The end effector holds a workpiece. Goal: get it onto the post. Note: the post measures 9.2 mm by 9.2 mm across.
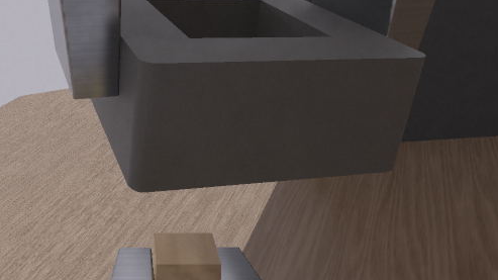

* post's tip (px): (185, 247)
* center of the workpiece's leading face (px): (216, 117)
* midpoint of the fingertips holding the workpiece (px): (227, 60)

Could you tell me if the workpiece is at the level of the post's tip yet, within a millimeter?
no
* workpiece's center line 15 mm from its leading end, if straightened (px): (218, 17)
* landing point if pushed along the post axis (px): (213, 234)

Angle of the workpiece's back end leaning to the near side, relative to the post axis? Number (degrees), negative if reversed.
10

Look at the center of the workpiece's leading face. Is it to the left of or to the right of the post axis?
right

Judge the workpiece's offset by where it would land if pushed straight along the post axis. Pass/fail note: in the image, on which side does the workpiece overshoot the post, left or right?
Right

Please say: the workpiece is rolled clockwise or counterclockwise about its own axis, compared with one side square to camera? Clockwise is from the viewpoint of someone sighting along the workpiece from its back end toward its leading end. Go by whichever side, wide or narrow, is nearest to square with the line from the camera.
counterclockwise

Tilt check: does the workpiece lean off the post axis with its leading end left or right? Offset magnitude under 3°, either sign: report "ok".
left

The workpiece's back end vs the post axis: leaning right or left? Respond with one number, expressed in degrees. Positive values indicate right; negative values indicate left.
6

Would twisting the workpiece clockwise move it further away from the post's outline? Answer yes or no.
No

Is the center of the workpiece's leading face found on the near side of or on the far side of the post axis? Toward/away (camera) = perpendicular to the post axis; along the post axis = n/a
far side

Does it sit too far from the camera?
Yes.
